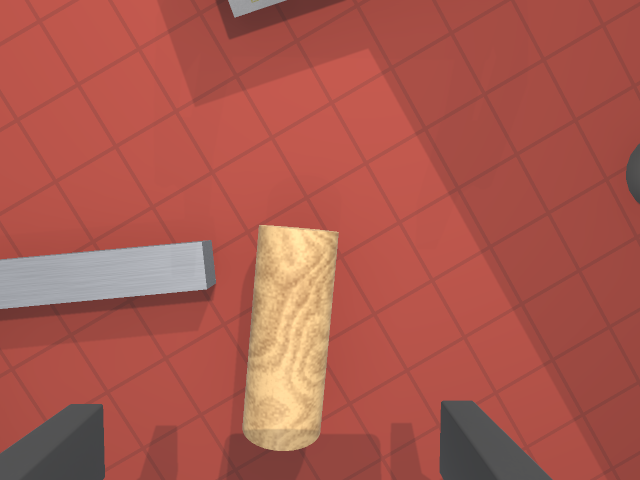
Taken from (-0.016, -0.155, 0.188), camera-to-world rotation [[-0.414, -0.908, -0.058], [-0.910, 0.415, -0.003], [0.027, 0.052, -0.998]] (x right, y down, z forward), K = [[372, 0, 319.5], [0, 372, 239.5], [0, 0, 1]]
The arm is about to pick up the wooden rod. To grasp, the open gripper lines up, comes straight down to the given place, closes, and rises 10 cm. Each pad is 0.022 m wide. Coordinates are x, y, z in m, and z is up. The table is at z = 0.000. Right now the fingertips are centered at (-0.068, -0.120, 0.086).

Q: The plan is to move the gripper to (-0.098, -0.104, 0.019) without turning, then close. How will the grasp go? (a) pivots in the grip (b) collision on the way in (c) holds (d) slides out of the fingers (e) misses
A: c

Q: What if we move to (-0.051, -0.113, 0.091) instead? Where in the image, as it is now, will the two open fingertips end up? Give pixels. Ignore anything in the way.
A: (38, 408) and (399, 405)

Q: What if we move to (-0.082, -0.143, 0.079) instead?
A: (204, 435) and (515, 432)

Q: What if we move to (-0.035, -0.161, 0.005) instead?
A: (239, 249) and (430, 250)

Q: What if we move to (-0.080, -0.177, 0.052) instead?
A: (306, 351) and (557, 350)

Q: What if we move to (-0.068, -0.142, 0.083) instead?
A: (179, 403) and (503, 400)

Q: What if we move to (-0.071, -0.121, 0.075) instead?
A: (130, 425) and (434, 422)

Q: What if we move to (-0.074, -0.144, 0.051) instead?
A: (219, 372) and (470, 371)

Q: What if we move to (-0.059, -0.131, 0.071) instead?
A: (147, 372) and (444, 370)
